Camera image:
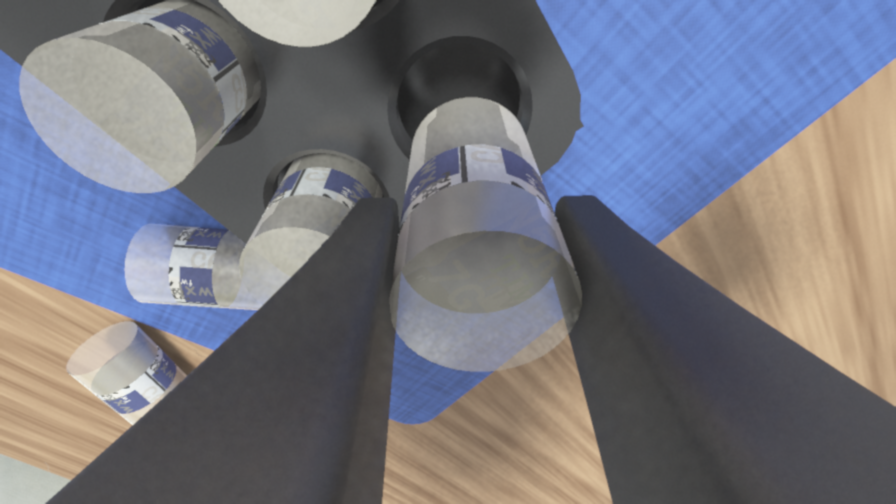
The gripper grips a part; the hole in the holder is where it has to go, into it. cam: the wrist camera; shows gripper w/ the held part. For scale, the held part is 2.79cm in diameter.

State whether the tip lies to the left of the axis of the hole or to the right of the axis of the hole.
Right

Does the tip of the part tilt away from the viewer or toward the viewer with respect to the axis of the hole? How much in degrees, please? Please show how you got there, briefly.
Tip at (469, 154)
50 mm back along its center line: (482, 290)
If it were straight, that would be at (487, 294)
The difference has a component of 4.5 px toward the viewer
At about 4.76 px/mm, that's 4.5 / 4.76 = 0.9 mm
Its rear end leans asin(0.9 / 50) = 1° that way, so its tip points away from the viewer
Answer: Away, 1 degree

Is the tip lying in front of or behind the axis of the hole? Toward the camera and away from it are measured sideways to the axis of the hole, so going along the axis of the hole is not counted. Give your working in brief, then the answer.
Tip at (469, 154), hole at (460, 114)
Gap along the axis ≈ 6.6 mm
Pushed straight in, it lands at (467, 142)
Its miss has a component of 29.1 px away from the viewer
Scale that way ≈ 3.84 px/mm
Offset = 29.1 / 3.84 = 7.6 mm
Answer: Behind

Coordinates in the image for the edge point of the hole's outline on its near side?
(451, 46)

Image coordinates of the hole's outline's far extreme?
(467, 171)

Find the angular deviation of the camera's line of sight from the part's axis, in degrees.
24 degrees

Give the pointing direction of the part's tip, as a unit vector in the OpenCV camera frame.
[0.00, -0.60, 0.80]

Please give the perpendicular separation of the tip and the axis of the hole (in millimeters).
7.7 mm
